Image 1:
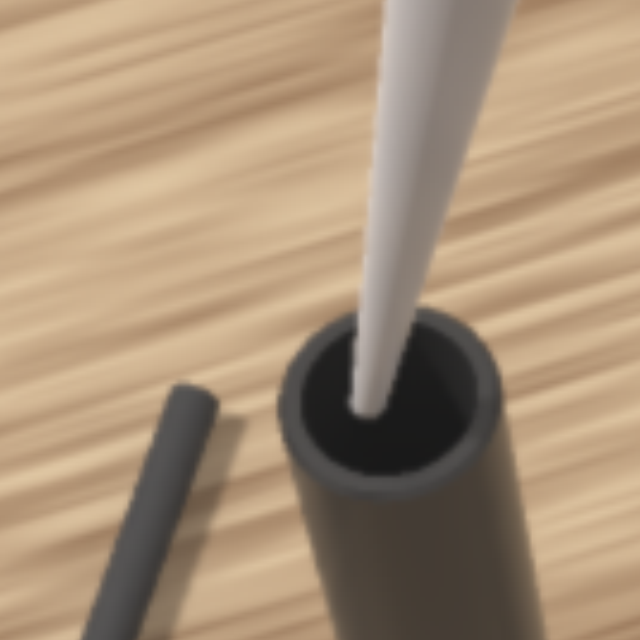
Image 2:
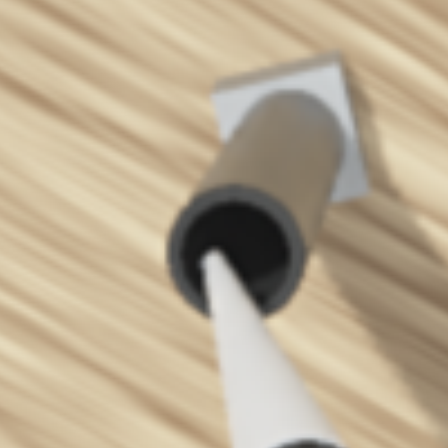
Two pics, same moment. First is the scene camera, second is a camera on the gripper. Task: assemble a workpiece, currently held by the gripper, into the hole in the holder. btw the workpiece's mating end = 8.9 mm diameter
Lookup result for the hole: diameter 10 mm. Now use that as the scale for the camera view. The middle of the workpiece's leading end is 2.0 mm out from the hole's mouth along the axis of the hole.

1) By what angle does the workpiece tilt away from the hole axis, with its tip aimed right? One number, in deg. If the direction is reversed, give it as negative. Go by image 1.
-14
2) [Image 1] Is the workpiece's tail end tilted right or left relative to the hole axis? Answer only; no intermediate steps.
Right
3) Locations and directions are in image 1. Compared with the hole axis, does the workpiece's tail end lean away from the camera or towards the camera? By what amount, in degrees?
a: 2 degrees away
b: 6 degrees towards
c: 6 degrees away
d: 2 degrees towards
a
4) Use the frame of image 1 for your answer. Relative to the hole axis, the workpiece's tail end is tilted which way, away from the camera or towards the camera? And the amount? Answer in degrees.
Away, 2 degrees
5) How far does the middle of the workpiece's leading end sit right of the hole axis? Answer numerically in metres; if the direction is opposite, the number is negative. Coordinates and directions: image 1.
-0.001
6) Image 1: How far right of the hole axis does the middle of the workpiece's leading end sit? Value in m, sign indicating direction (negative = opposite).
-0.001
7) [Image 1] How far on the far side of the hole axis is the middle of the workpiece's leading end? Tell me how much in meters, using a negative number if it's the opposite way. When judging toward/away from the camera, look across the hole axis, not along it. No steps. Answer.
-0.001
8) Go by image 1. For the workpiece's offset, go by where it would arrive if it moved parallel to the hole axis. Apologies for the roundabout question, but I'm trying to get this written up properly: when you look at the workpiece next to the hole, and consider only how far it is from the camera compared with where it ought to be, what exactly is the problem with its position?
It's too close to the camera
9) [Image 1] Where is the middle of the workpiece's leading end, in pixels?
(367, 403)
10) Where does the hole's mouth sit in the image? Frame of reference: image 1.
(389, 397)
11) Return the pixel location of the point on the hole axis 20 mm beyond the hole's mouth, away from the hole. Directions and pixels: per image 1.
(345, 200)
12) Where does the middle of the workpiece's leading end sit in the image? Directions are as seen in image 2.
(214, 262)
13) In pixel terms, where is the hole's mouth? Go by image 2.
(235, 256)
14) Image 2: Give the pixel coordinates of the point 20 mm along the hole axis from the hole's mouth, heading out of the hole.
(213, 301)
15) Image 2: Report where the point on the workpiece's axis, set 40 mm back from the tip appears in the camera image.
(277, 426)
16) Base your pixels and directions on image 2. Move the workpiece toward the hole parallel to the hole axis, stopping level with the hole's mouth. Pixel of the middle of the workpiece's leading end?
(216, 258)
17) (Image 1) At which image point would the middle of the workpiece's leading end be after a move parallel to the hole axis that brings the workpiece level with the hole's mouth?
(371, 422)
